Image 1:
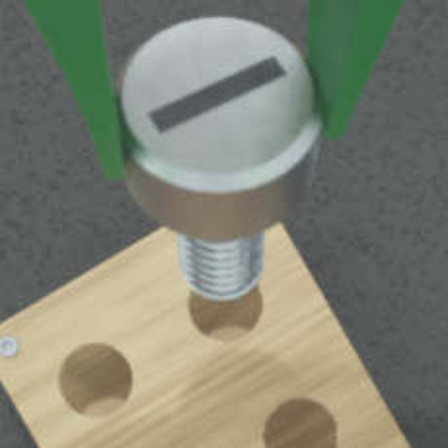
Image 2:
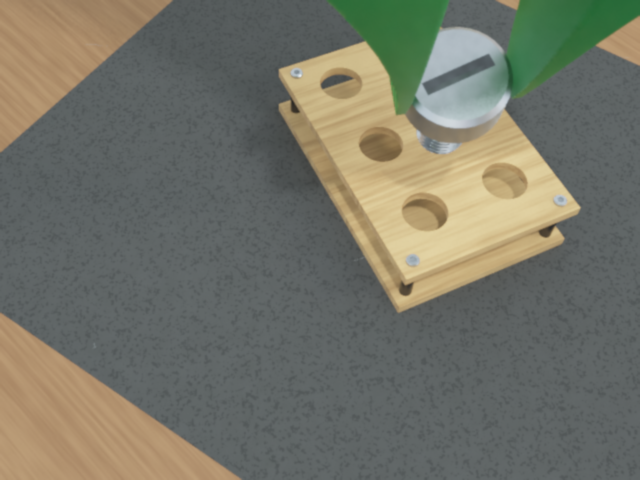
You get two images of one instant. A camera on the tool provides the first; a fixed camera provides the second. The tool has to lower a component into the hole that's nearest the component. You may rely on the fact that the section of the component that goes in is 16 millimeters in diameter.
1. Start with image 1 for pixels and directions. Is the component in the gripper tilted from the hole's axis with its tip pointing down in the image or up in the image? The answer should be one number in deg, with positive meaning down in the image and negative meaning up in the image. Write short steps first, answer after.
Tip at [221, 265]
30 mm back along its center line: [219, 156]
If it were straight, that would be at [212, 214]
The difference has a component of 61.3 px up in the image
At about 6.52 px/mm, that's 61.3 / 6.52 = 9.4 mm
Its back end leans asin(9.4 / 30) = 18° that way, so its tip points down in the image
=> +18
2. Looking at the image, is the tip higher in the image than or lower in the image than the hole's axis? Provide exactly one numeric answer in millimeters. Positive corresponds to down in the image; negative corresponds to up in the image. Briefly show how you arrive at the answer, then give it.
Tip at [221, 265], hole at [225, 303]
Gap along the axis ≈ 41.9 mm
Pushed straight in, it lands at [229, 313]
Its miss has a component of 9.4 px down in the image
Scale that way ≈ 4.4 px/mm
Offset = 9.4 / 4.4 = 2.1 mm
=> +2.1
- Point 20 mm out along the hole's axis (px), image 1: [221, 282]
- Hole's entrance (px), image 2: [425, 211]
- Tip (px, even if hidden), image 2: [440, 132]
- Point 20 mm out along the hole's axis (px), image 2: [433, 178]
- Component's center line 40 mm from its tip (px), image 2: [457, 79]
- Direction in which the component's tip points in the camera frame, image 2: [0.02, 0.25, 0.97]
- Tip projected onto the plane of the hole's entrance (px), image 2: [422, 206]
